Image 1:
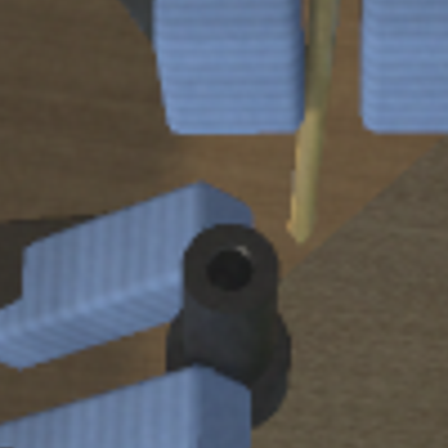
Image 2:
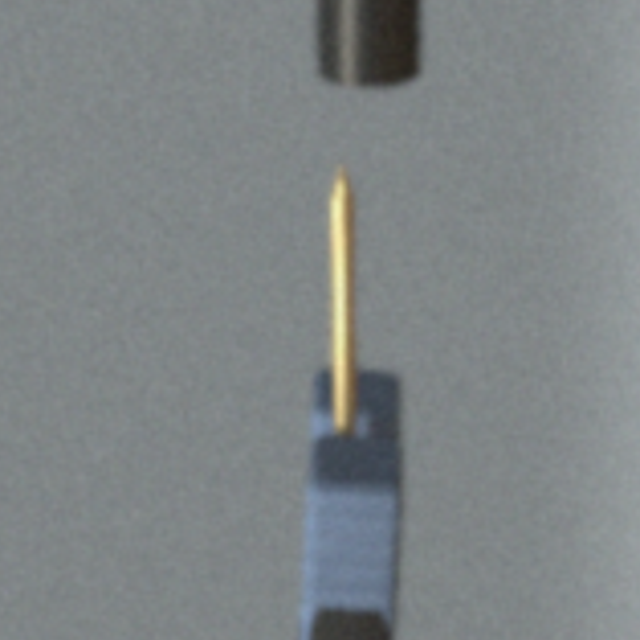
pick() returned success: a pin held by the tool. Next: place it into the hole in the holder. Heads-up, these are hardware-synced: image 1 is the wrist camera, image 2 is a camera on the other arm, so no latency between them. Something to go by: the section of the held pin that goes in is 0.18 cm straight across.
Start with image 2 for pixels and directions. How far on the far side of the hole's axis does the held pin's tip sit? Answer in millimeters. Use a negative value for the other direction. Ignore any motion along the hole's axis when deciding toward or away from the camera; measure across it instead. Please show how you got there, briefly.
Image 2: leading end at [342, 165], hole at [369, 70]
Image 1: leading end at [300, 243], hole at [230, 268]
Let g be the gap along the axis, d the offset away from image 2's camera, and s the offset to the right in image 2
s ≈ -2.1 mm
In image 2 it looks 7.4 mm out along the axis: 0.94 g - 0.34 d = 7.4
In image 1 it looks 5.2 mm across the axis (right is positive): 1.0 d = 5.2
Solving: g = 9.8 mm, d = 5.2 mm
Final answer: 5.2
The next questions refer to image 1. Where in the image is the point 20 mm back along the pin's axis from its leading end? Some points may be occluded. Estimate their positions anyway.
[312, 119]
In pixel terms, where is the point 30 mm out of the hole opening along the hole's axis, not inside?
[234, 88]
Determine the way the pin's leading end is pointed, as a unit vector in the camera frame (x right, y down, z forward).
[-0.01, 0.44, 0.90]
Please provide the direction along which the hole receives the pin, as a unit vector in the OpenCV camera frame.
[-0.01, 0.44, 0.90]
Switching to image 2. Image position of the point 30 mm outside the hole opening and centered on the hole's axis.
[370, 431]
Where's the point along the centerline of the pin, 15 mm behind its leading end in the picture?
[344, 339]
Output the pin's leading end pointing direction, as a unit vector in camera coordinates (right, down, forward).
[-0.02, -0.95, -0.31]
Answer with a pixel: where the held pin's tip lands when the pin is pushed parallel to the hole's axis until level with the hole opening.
[341, 47]
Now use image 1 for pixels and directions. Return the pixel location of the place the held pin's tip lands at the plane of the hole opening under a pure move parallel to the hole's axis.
[295, 294]
